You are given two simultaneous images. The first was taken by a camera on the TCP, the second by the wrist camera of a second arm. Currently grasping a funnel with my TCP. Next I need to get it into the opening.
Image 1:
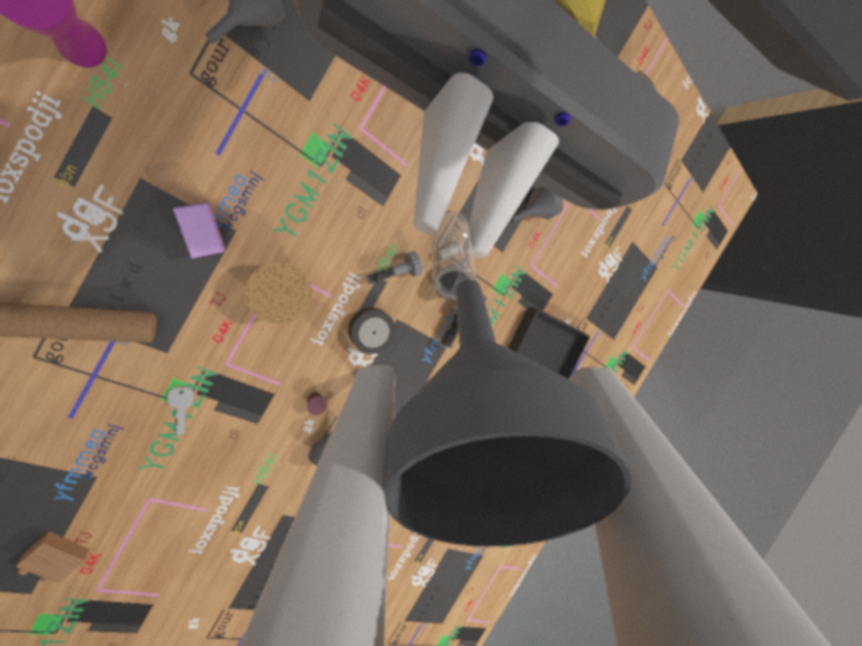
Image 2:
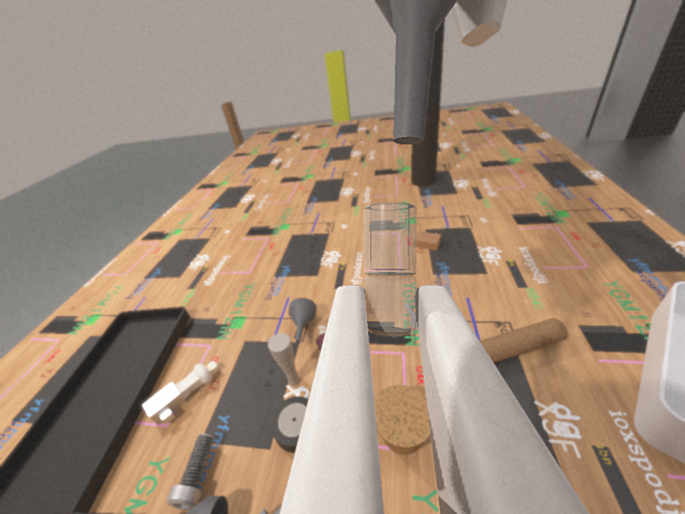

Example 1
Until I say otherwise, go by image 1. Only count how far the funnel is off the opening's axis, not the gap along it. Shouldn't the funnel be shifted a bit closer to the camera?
No
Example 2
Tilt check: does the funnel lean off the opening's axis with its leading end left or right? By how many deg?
1° left
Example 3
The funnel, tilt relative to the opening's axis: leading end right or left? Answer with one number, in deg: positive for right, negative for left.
-1
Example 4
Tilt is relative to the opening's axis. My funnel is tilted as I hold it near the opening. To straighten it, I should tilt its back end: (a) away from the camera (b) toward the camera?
a
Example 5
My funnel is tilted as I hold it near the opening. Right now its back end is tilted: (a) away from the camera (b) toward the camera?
b
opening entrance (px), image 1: (454, 283)
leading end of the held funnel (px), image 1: (468, 290)
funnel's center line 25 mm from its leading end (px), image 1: (480, 361)
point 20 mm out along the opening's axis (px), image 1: (459, 334)
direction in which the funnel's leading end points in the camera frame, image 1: [0.00, -0.65, 0.76]
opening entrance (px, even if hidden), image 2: (389, 206)
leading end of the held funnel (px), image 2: (408, 140)
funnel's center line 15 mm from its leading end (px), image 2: (413, 67)
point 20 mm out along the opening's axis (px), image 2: (389, 125)
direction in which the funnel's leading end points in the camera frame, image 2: [-0.04, 0.99, 0.11]
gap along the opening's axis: 12.9 mm
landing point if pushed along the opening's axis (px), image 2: (408, 200)
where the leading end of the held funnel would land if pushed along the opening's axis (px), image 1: (464, 258)
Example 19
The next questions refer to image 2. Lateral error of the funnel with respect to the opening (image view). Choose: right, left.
Right
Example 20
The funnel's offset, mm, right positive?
4.3 mm
